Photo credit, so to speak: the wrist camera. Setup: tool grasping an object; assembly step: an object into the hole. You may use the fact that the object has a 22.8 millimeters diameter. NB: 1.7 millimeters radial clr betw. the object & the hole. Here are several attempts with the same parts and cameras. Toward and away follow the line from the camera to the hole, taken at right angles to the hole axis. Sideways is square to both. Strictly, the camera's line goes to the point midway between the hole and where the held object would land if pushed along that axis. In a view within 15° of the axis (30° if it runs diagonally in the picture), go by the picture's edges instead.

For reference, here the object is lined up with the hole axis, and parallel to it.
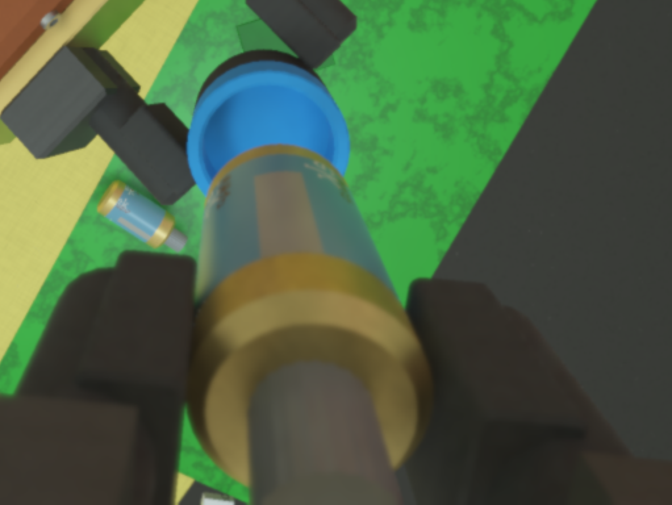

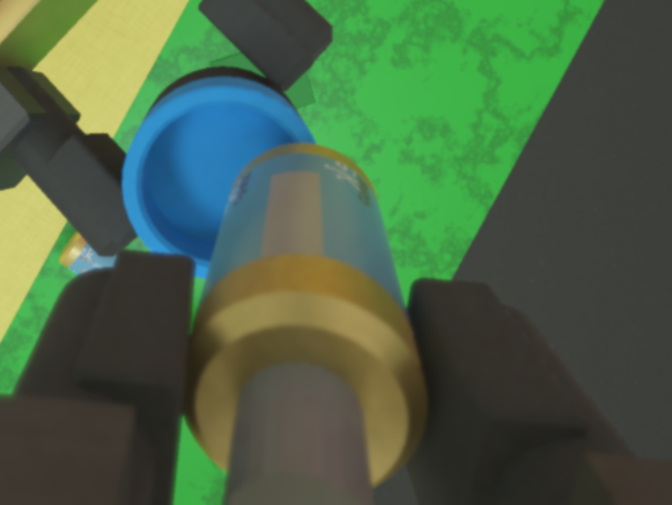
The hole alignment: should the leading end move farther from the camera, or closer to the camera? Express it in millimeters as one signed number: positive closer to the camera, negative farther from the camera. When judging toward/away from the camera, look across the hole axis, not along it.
5
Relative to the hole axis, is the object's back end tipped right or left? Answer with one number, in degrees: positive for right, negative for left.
-8
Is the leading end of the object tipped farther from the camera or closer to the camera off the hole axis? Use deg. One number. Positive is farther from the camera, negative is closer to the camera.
-3

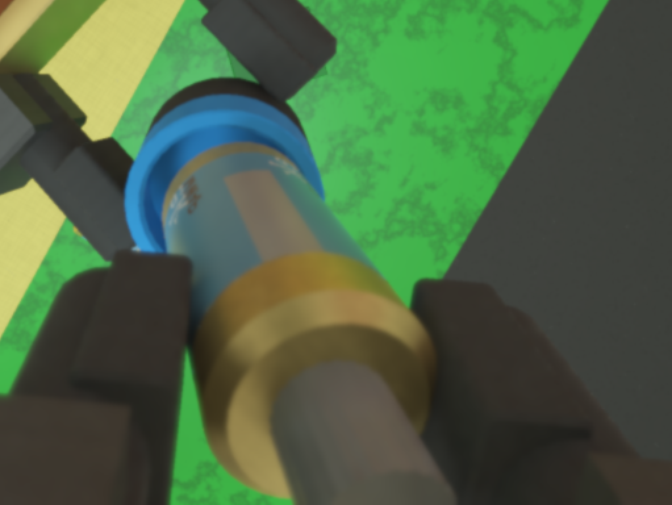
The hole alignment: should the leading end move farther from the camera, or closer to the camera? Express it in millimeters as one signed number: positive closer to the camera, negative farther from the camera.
-1
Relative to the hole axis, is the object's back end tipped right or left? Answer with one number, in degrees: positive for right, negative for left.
11
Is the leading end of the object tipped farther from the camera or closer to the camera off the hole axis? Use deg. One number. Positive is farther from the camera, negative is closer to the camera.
-1

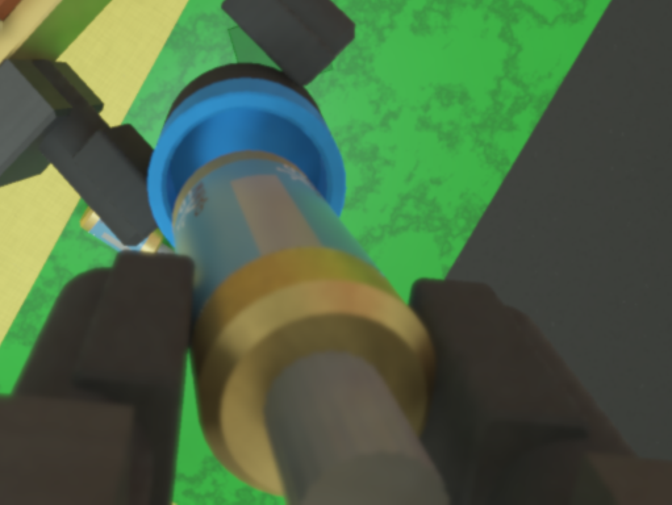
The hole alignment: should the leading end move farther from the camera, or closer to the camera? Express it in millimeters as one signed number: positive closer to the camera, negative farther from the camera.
3
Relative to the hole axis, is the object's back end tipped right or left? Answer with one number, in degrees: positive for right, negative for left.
8
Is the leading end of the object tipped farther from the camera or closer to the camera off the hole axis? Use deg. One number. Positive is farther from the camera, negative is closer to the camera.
2

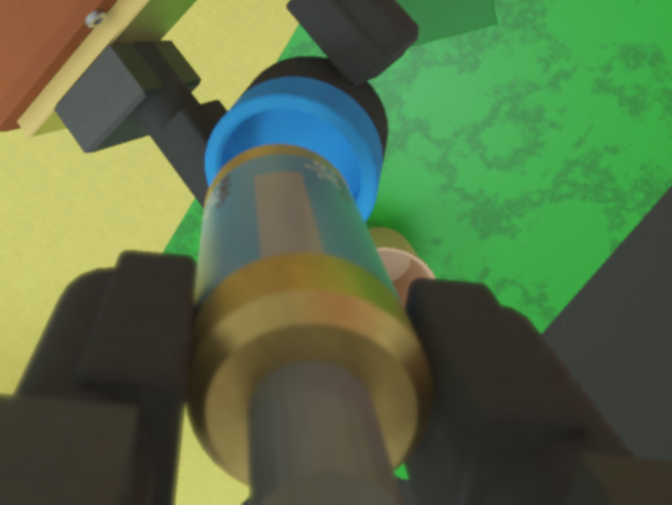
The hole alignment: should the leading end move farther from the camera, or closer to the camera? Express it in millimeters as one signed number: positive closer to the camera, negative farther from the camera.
-4
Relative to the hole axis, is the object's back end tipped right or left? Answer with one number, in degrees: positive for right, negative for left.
13
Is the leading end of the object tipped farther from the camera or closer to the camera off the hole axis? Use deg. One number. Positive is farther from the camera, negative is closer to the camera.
12

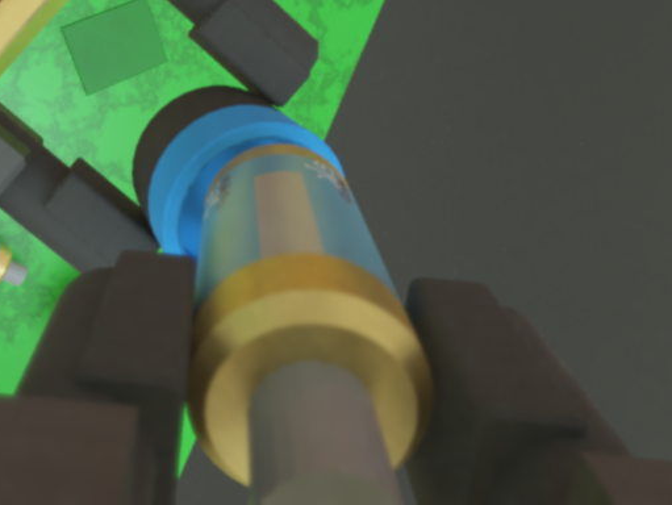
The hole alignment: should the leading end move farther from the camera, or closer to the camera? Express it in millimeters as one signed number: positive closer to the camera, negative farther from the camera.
-1
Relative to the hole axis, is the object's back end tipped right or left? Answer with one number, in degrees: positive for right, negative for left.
-14
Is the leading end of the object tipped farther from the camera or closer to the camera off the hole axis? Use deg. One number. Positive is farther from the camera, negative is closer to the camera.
14

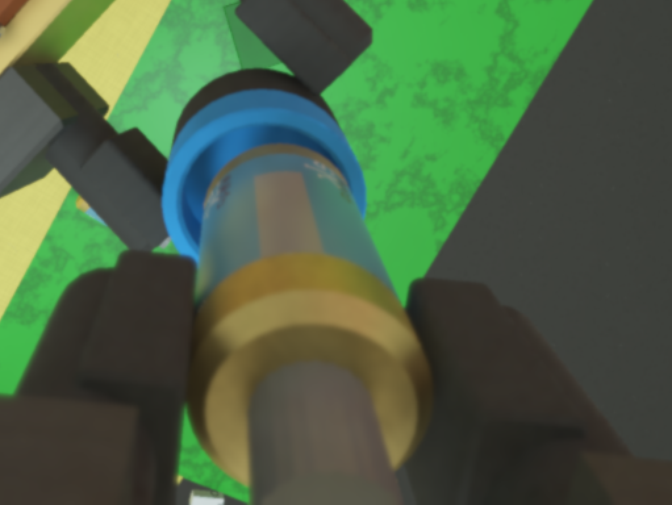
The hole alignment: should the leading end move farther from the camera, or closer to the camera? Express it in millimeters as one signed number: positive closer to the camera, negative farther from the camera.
1
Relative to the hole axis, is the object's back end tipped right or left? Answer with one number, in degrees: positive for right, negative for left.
-1
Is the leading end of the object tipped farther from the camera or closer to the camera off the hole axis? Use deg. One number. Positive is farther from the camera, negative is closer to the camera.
3

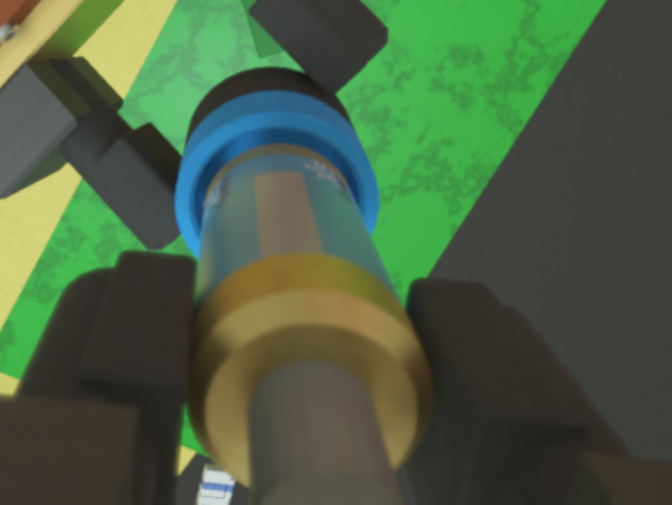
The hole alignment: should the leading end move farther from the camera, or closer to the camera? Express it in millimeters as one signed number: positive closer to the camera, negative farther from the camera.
0
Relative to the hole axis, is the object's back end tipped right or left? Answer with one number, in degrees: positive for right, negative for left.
1
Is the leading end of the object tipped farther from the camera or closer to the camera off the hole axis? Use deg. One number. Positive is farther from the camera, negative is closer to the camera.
5
